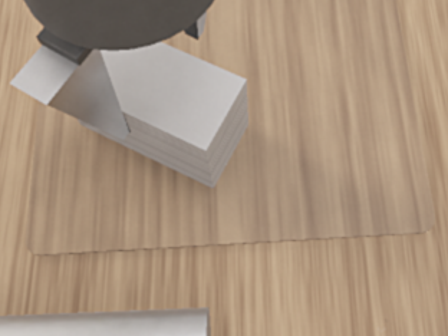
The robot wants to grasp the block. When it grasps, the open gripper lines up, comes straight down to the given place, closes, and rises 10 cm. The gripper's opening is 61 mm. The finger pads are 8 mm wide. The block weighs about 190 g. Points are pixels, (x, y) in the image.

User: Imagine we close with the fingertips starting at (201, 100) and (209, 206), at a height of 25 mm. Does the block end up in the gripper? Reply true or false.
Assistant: false
